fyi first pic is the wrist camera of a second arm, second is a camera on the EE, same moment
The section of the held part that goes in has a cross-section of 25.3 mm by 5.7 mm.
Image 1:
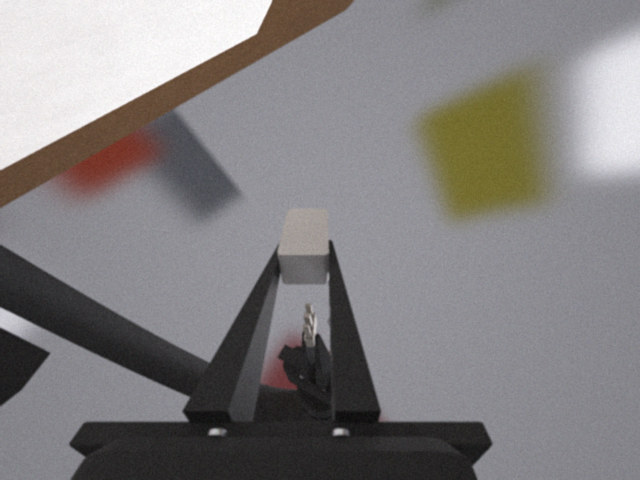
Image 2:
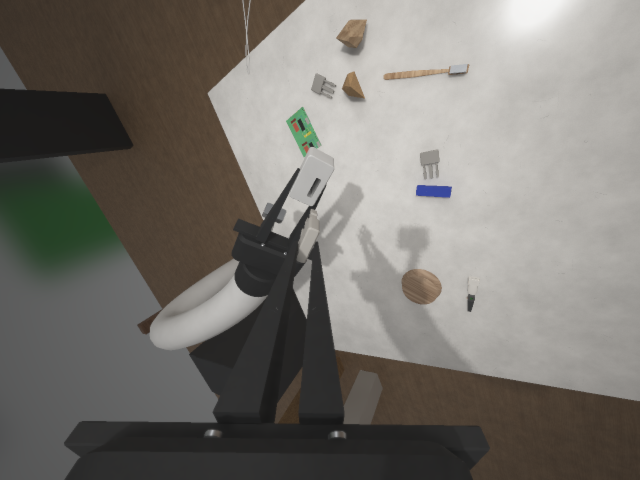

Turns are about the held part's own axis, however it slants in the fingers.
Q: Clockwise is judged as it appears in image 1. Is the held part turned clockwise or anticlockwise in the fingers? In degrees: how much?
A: Anticlockwise, 23°

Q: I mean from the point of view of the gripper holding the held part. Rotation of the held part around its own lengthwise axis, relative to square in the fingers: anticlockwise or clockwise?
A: Clockwise

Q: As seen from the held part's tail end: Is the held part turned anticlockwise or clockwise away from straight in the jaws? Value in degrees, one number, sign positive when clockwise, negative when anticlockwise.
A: 23
